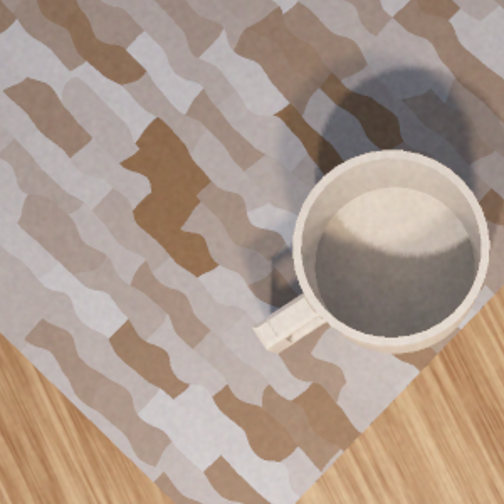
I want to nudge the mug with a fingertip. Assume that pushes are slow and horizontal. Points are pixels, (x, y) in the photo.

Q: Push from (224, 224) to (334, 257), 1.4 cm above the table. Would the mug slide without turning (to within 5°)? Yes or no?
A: Yes
